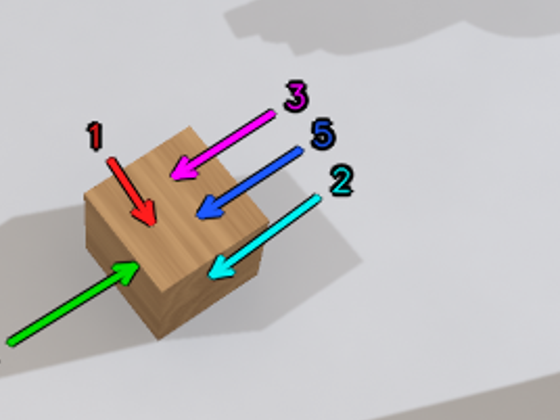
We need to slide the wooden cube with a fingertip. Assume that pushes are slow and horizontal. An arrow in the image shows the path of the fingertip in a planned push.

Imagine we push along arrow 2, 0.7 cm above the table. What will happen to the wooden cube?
It slides, and turns clockwise by about 50° (seen from above).

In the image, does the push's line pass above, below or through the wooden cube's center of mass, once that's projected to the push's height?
Below it

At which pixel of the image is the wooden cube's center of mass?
(173, 235)

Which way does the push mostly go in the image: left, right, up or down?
left
